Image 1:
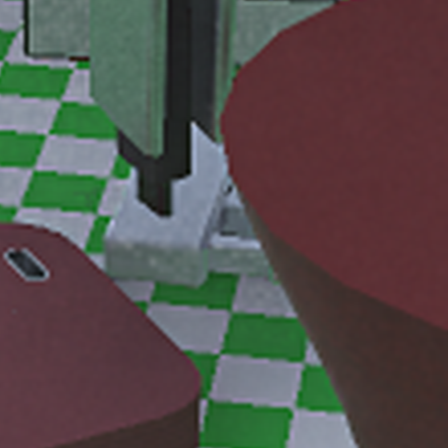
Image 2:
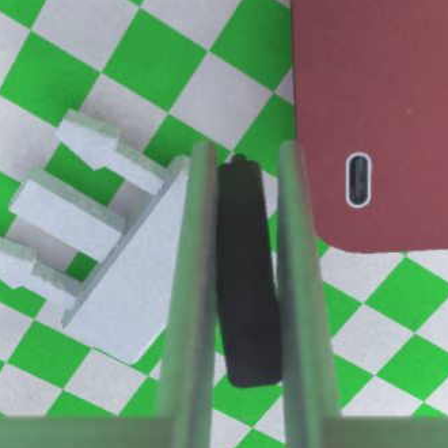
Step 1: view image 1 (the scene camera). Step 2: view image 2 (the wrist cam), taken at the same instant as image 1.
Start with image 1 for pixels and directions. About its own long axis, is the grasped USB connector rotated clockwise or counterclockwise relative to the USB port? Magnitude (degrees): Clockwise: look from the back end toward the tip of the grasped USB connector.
3° counterclockwise

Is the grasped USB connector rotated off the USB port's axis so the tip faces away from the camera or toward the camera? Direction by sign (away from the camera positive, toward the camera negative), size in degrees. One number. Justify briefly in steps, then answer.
If it were straight, the grasped USB connector would be seen about 61° from end-on
It's seen about 61° from end-on
Its back end leans 61 - 61 = 0°
Answer: 0

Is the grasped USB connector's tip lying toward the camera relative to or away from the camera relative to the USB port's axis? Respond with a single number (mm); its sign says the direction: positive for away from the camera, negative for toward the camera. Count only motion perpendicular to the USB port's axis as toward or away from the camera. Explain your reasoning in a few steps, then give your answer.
Image 1: tip at (154, 206), USB port at (26, 265)
Image 2: tip at (240, 178), USB port at (358, 180)
Let g be the gap along the axis, d the offset away from image 1's camera, and s the offset to the right in image 1
s ≈ 18.8 mm
In image 1 it looks 8.7 mm out along the axis: 0.86 g + 0.51 d - 0.01 s = 8.7
In image 2 it looks -16.4 mm across the axis (right is positive): -0.66 d - 0.75 s = -16.4
Solving: g = 8.3 mm, d = 3.5 mm
Answer: 3.5

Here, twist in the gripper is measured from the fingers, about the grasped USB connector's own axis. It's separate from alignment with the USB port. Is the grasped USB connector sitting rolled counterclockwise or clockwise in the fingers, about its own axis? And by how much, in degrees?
6° counterclockwise

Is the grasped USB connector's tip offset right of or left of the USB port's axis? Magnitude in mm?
18.8 mm right

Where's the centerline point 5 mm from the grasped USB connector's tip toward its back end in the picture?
(154, 177)

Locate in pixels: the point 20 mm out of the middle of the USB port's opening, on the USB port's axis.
(26, 145)

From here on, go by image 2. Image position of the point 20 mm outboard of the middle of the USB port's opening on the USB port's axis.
(375, 244)

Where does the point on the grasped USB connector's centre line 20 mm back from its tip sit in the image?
(245, 250)

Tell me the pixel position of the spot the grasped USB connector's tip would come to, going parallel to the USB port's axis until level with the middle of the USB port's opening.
(241, 154)

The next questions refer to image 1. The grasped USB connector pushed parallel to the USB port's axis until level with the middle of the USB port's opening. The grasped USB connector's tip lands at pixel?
(153, 256)

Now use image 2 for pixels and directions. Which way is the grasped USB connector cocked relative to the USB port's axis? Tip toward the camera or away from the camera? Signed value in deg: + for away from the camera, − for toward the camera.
-1
